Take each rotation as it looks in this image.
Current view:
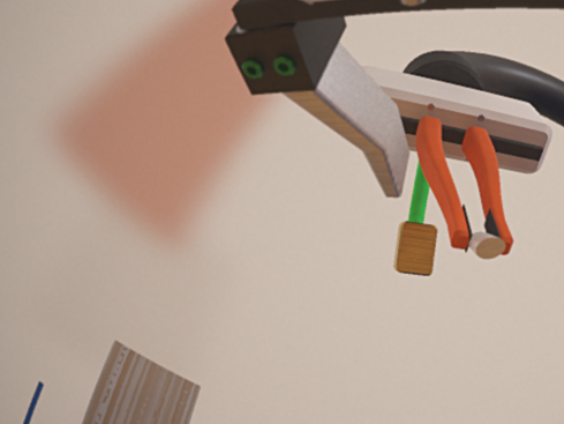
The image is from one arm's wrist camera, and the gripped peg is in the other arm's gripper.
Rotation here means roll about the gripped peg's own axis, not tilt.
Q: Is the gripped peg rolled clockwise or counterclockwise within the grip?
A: counterclockwise
